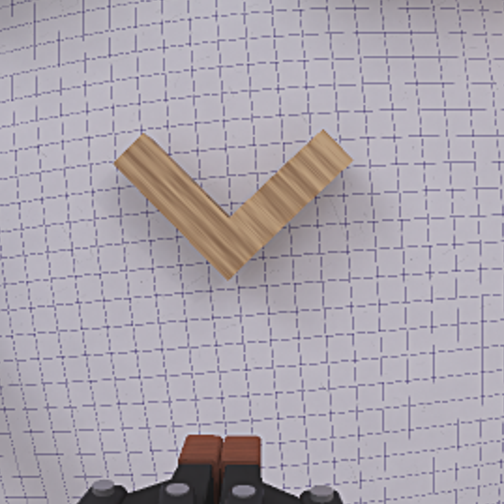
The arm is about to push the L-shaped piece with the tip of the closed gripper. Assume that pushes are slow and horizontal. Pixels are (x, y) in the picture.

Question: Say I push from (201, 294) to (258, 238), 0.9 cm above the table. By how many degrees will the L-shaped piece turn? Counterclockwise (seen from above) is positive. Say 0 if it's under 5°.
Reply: 32
